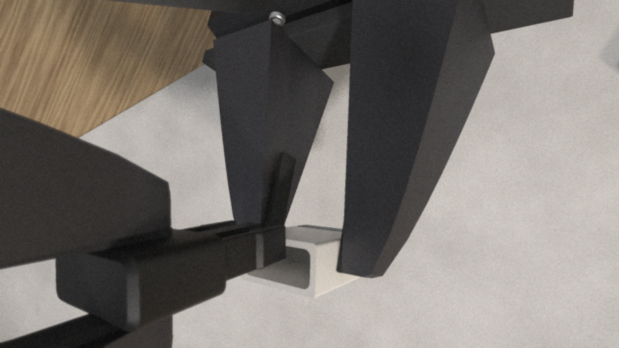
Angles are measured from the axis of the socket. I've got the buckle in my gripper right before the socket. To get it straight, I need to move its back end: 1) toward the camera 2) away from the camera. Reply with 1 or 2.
2
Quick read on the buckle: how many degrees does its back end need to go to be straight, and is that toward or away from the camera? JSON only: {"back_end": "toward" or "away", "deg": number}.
{"back_end": "away", "deg": 2}
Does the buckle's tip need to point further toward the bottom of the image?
Yes
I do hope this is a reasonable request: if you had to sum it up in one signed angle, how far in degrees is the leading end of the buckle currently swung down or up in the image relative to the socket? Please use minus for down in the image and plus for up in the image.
+4°
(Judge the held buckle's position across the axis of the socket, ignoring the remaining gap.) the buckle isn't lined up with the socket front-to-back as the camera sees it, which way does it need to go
forward, toward the camera
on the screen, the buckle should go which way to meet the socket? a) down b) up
a
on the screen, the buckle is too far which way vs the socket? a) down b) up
b
